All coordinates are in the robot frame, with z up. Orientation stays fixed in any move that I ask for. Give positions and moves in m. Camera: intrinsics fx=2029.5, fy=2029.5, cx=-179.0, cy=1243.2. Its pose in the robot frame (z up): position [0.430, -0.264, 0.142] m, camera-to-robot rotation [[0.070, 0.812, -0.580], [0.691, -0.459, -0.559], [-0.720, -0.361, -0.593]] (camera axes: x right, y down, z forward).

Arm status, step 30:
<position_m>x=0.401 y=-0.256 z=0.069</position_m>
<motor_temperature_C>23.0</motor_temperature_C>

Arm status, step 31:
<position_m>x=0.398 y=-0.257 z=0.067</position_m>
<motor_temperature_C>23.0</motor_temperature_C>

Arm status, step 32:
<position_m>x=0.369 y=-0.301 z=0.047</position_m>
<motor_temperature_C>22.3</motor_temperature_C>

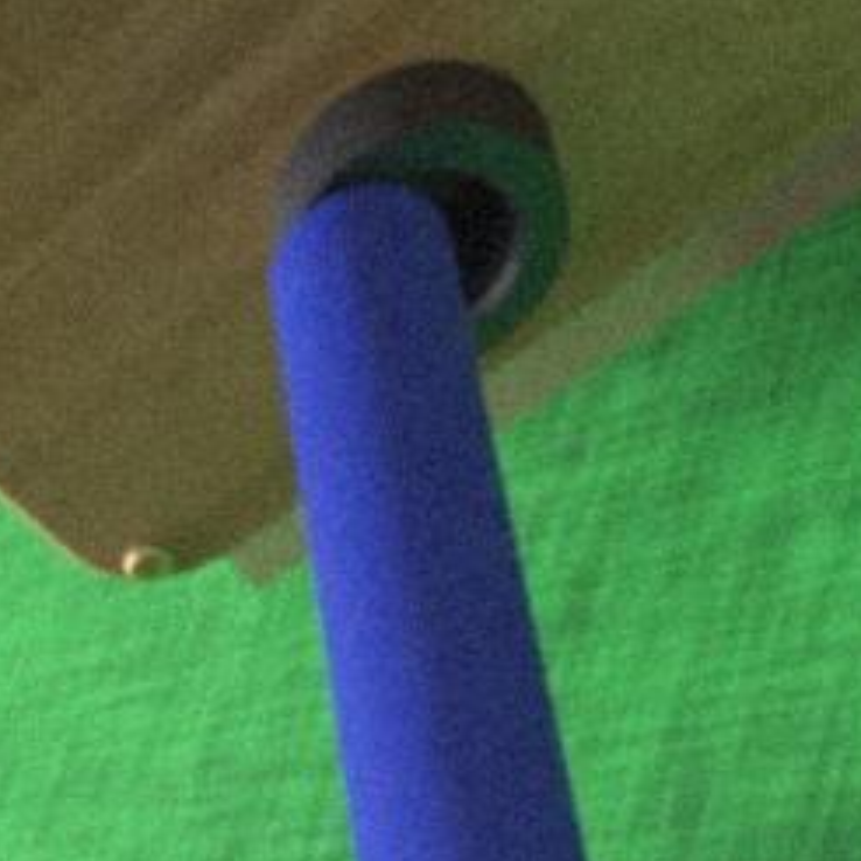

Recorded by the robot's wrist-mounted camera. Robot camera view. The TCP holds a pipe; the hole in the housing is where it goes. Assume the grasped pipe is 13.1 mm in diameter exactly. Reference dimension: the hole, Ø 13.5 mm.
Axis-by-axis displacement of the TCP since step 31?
x=-0.029 y=-0.044 z=-0.020
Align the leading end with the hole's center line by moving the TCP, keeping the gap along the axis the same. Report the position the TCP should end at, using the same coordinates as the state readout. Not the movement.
x=0.369 y=-0.298 z=0.043
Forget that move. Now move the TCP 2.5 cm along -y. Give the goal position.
x=0.369 y=-0.326 z=0.047
